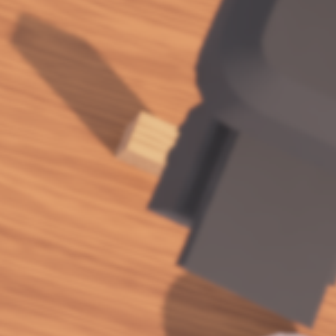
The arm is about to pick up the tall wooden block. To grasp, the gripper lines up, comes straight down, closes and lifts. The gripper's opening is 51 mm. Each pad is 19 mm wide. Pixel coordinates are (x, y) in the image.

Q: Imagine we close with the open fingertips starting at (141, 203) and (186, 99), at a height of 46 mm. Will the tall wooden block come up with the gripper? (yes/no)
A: yes
